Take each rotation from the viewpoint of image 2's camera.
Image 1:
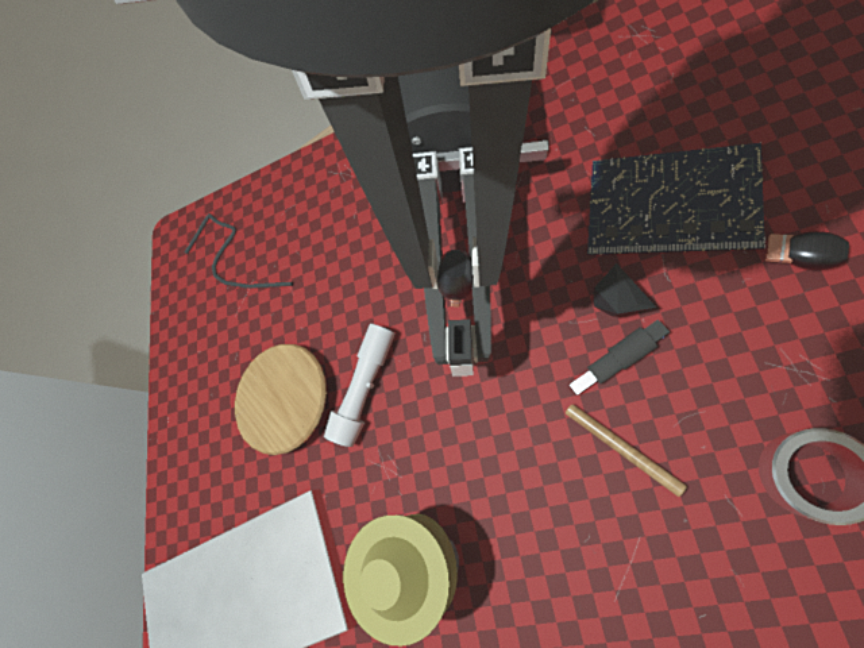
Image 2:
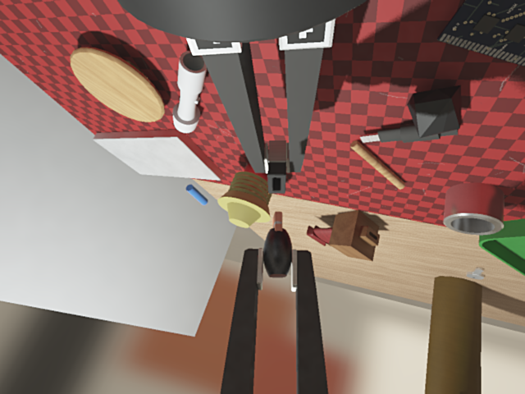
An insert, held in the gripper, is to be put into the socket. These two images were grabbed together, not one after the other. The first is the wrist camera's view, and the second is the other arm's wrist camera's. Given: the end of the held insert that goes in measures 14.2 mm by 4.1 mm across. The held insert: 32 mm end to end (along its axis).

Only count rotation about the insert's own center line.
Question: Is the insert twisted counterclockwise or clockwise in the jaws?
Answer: Clockwise

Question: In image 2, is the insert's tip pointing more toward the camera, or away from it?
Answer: Away

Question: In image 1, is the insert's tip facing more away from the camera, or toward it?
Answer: Away
